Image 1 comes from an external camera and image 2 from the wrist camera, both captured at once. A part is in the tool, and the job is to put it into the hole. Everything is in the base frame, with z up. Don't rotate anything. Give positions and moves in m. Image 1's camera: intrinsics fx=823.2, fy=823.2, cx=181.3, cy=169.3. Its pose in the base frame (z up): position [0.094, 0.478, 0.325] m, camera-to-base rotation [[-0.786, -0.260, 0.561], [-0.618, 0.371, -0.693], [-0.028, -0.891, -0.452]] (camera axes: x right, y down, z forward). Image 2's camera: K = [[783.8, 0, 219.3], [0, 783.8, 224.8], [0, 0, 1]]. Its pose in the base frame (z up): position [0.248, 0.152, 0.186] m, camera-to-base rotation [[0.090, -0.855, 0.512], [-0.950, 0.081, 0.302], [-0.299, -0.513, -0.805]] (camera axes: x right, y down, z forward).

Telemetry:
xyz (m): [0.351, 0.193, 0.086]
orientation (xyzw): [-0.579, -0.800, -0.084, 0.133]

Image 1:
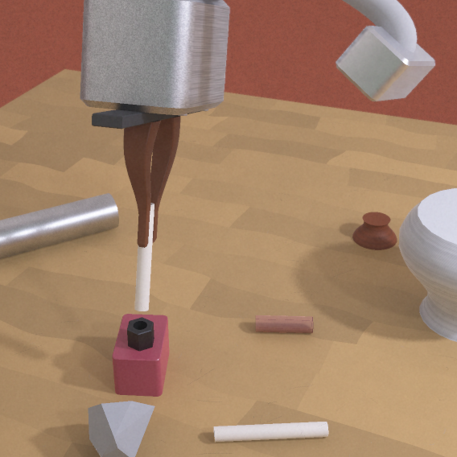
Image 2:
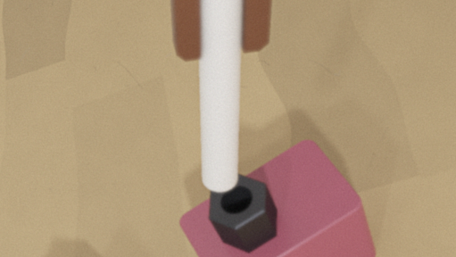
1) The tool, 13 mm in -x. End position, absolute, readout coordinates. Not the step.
[0.338, 0.193, 0.086]
